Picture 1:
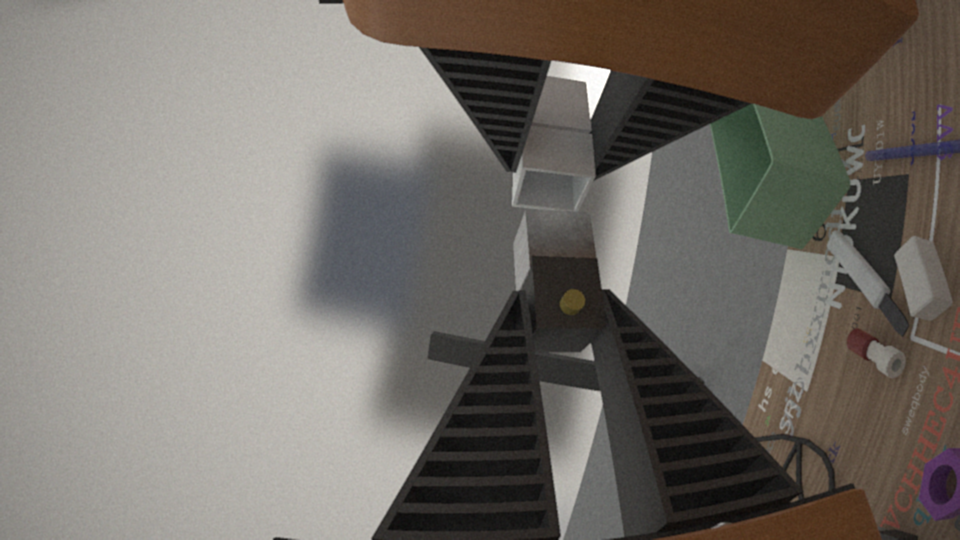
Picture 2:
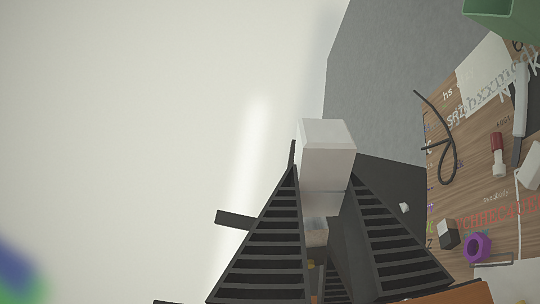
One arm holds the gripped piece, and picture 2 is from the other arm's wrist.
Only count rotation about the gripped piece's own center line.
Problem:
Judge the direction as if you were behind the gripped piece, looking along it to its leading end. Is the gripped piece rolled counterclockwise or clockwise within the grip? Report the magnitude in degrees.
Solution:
Clockwise, 5 deg
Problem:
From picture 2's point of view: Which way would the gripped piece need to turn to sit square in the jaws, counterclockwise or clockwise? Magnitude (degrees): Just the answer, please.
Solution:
Clockwise, 5 deg
